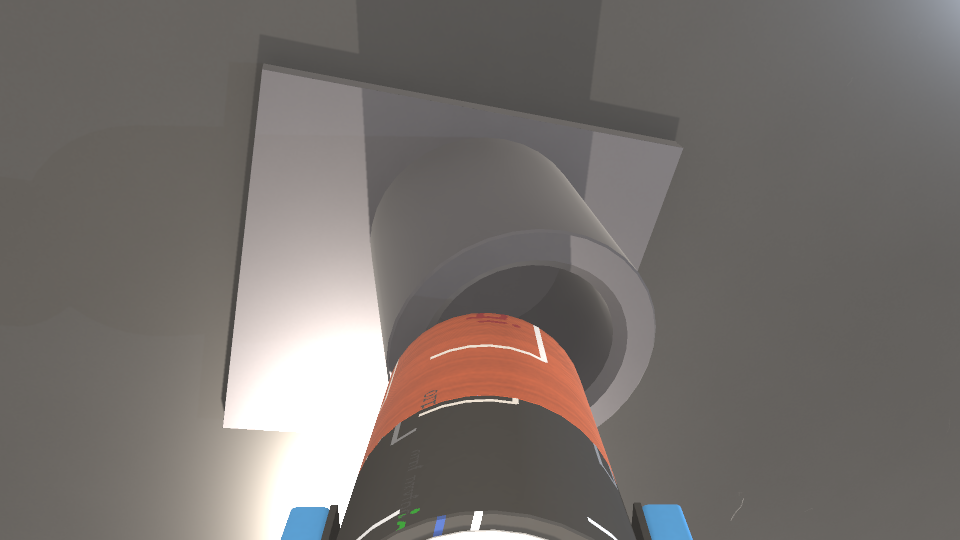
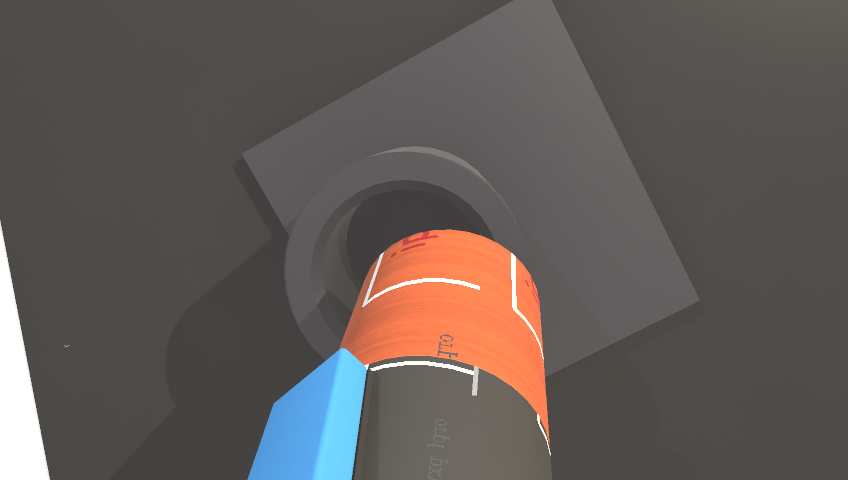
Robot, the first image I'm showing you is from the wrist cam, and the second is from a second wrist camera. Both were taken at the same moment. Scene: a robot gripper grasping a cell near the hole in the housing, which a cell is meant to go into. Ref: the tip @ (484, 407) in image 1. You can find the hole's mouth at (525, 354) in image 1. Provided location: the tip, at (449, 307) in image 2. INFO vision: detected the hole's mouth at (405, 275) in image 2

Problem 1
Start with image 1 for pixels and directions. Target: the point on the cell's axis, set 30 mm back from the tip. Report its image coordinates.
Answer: (485, 500)
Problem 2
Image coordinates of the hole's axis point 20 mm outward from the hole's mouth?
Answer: (556, 429)
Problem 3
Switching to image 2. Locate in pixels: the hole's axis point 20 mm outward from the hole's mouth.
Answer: (398, 301)
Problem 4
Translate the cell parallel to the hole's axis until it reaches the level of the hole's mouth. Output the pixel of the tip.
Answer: (449, 296)
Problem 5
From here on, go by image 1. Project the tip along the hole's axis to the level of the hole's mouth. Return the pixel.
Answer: (475, 377)
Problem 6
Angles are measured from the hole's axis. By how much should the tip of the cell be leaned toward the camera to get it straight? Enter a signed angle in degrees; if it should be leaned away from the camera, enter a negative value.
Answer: 19°
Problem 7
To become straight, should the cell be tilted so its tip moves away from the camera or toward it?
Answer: It should be tilted so its tip moves toward the camera.
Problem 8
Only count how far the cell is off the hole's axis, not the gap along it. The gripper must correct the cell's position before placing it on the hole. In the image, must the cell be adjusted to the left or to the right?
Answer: To the right
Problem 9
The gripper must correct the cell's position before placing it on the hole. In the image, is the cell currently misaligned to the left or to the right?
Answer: To the left
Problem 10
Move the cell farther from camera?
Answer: No
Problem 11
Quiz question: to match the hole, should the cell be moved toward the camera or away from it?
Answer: Toward it
